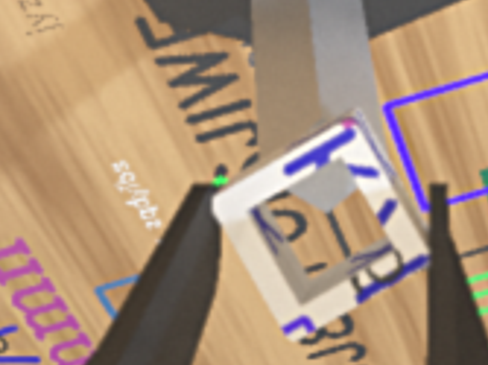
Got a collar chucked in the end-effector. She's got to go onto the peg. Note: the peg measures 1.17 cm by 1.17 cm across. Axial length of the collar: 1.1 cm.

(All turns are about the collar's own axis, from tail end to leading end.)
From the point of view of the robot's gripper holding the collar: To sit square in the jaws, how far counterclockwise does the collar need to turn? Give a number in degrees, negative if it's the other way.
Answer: -30

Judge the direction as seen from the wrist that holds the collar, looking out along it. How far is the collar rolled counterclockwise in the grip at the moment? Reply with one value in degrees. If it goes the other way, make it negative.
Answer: 30

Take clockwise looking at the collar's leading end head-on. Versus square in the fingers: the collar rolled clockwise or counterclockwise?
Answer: Clockwise

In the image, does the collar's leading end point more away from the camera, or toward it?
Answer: Away

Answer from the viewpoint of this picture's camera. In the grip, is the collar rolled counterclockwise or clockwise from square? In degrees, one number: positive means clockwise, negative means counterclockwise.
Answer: -30
